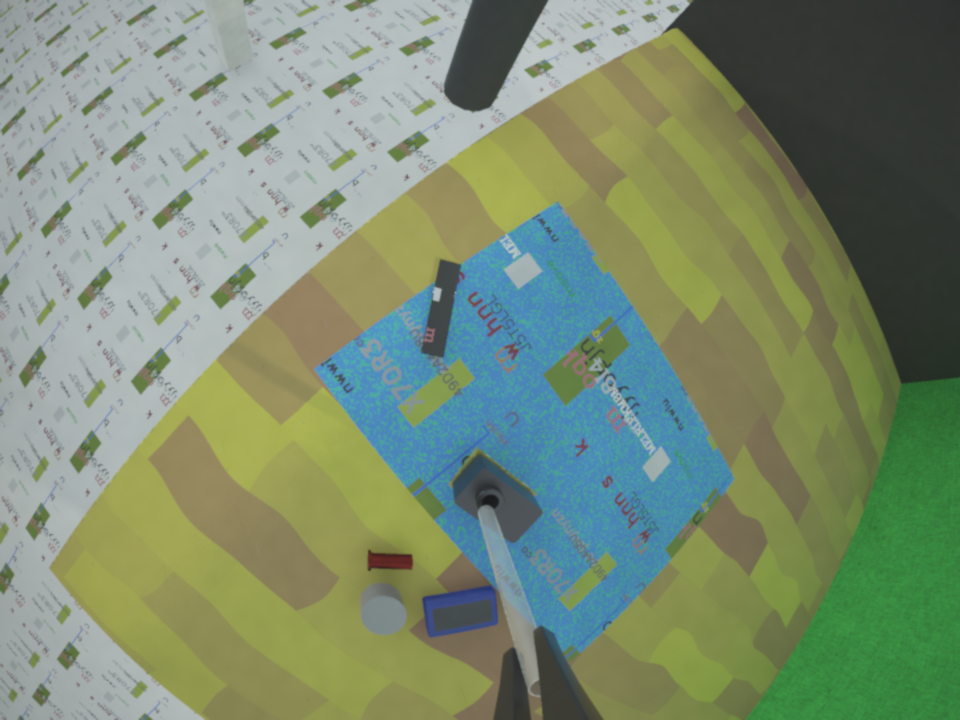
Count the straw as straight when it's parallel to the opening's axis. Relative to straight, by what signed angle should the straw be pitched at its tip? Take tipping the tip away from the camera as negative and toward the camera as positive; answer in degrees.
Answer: +2°
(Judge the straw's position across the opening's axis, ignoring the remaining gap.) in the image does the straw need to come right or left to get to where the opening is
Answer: right
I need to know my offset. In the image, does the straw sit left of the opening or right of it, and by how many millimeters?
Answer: Left of it, 4.9 mm
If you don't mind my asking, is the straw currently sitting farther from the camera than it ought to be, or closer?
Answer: farther
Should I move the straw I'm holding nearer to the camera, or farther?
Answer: I should move it nearer.
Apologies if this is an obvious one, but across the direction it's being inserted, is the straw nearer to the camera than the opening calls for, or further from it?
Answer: further
